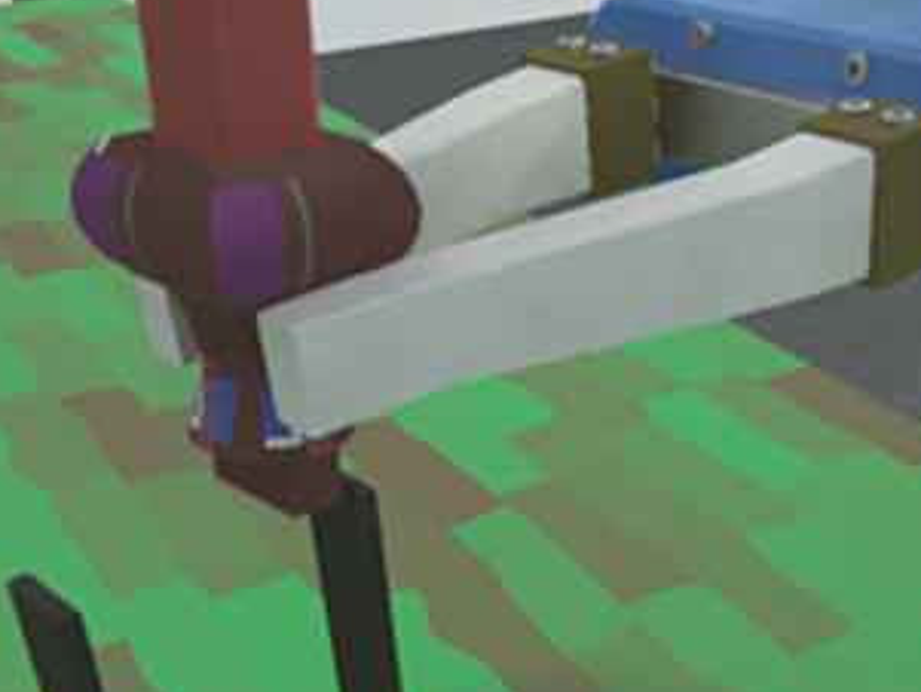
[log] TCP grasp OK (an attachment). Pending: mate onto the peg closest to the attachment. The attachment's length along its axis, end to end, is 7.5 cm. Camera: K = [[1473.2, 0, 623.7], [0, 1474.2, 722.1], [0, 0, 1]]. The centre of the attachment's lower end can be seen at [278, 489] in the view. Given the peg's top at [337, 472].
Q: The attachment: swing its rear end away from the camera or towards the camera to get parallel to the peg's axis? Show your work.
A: If it were straight, the attachment would be seen about 63° from end-on
It's seen about 65° from end-on
Its rear end leans 65 - 63 = 2° away from the camera, so its bottom points towards the camera
Answer: Towards
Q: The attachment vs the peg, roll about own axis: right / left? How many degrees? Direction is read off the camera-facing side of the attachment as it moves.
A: 3 degrees right
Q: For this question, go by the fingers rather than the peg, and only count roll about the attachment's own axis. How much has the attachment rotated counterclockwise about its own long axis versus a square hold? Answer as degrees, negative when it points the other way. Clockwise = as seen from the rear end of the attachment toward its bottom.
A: 3
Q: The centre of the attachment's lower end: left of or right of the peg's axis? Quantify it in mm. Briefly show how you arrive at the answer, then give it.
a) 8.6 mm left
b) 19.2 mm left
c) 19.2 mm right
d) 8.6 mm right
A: Bottom at [278, 489], peg at [337, 472]
Gap along the axis ≈ 0.4 mm
Pushed straight on, it lands at [279, 491]
Its miss has a component of 60.2 px left
Scale that way ≈ 7.01 px/mm
Offset = 60.2 / 7.01 = 8.6 mm
Answer: a
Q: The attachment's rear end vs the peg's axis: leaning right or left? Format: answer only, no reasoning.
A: Right
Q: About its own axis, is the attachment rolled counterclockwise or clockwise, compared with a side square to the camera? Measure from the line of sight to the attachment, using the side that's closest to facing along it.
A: Counterclockwise
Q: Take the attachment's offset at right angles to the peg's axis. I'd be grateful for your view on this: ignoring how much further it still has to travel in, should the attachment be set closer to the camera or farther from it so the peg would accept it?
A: farther
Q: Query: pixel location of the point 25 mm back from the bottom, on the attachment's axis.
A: [259, 318]
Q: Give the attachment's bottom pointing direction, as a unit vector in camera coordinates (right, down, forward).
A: [-0.03, 0.83, 0.56]
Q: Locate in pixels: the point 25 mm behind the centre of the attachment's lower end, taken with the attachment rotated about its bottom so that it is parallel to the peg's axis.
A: [248, 321]
